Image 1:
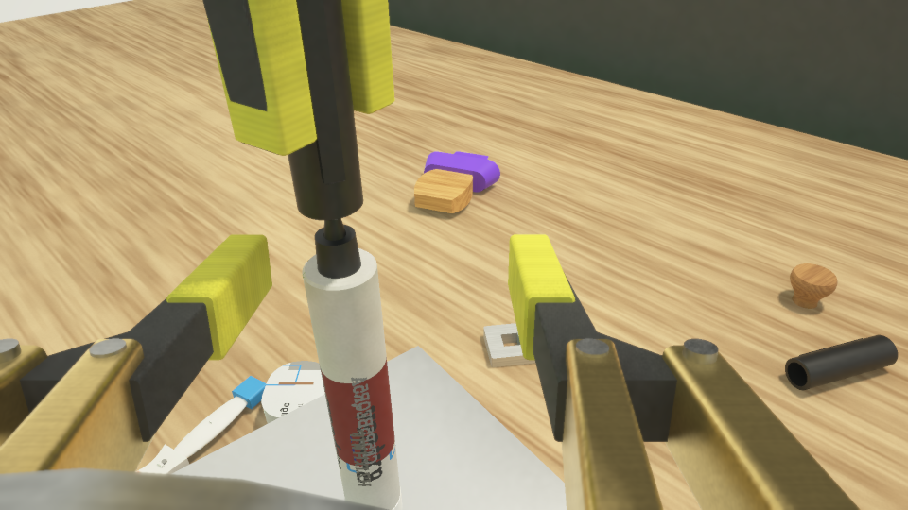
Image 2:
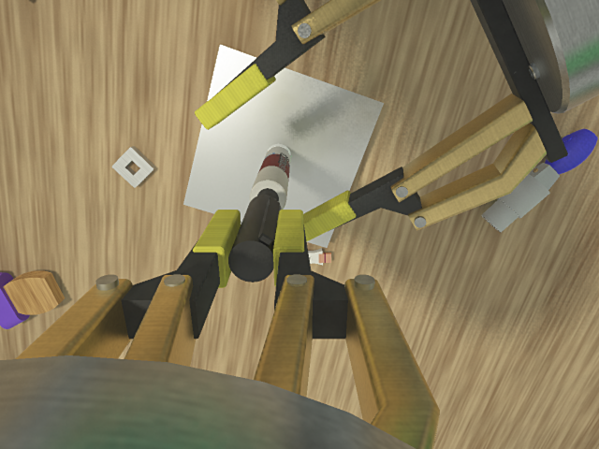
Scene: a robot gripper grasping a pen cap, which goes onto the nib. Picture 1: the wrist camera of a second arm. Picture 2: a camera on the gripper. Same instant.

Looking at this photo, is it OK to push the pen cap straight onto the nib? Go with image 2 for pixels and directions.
Yes. It's lined up and straight, so push it straight on.

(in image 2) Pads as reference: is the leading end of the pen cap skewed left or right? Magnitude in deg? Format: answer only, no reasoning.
0 deg
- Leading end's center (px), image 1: [330, 204]
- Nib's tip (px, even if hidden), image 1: [331, 212]
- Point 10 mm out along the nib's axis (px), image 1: [325, 170]
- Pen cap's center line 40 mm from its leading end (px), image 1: [301, 2]
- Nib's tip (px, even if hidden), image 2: [265, 208]
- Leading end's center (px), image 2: [264, 210]
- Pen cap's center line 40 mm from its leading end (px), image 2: [253, 253]
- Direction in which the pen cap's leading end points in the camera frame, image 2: [0.00, -0.37, 0.93]
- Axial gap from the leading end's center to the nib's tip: 2 mm
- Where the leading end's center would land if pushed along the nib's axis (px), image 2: [265, 208]
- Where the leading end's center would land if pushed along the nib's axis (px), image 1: [332, 212]
